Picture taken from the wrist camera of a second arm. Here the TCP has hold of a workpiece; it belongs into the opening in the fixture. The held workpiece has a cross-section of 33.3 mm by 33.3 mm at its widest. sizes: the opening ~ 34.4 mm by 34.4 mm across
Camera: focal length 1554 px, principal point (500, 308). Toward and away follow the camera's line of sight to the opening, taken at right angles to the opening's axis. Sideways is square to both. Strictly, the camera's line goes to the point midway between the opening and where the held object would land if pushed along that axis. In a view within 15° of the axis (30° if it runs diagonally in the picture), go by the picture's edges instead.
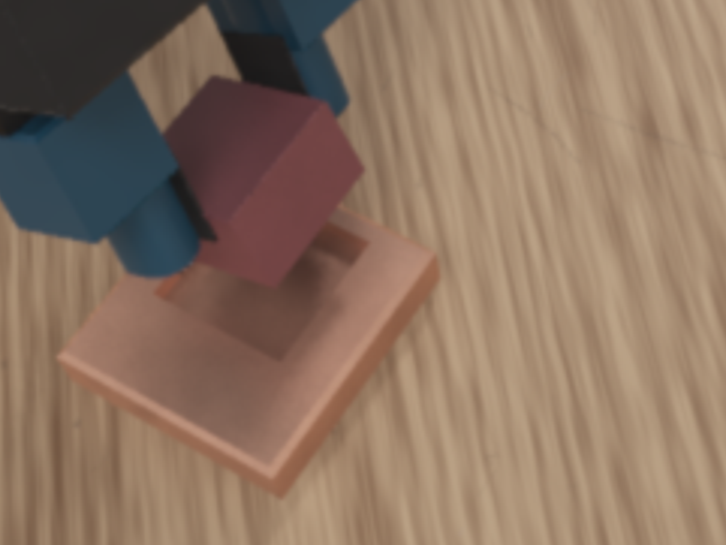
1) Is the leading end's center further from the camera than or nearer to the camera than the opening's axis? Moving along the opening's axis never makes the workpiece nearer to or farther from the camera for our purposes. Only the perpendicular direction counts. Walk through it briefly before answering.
Leading end at (265, 211), opening at (262, 267)
Gap along the axis ≈ 13.8 mm
Pushed straight in, it lands at (277, 246)
Its miss has a component of 15.7 px further from the camera
Scale that way ≈ 3.78 px/mm
Offset = 15.7 / 3.78 = 4.2 mm
Final answer: Further
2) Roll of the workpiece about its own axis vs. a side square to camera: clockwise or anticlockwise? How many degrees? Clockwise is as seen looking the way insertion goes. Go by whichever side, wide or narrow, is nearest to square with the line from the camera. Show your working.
Across its leading end, its midline runs from (219, 270) to (309, 155)
Square to the camera, that would run from (199, 254) to (330, 168)
So it's rolled about 28° anticlockwise
Final answer: 28° anticlockwise
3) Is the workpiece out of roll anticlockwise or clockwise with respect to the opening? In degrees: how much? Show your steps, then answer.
Across its leading end, its midline runs from (219, 270) to (309, 155)
Matched to the opening, that would run from (219, 270) to (309, 155)
So it's rolled about 0°
Final answer: 0°
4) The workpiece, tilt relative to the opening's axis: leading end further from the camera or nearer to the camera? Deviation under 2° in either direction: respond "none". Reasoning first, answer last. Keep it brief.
Leading end at (265, 211)
20 mm back along its center line: (222, 147)
If it were straight, that would be at (246, 156)
The difference has a component of 18.9 px further from the camera
At about 3.93 px/mm, that's 18.9 / 3.93 = 4.8 mm
Its back end leans asin(4.8 / 20) = 14° that way, so its leading end points nearer to the camera
Final answer: Nearer
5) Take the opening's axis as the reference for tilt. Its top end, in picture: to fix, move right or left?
right
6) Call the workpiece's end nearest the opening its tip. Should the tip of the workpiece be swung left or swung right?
It should be swung left.
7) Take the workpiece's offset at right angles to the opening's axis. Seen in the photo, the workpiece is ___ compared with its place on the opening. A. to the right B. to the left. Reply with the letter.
A
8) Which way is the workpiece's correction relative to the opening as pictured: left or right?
Left
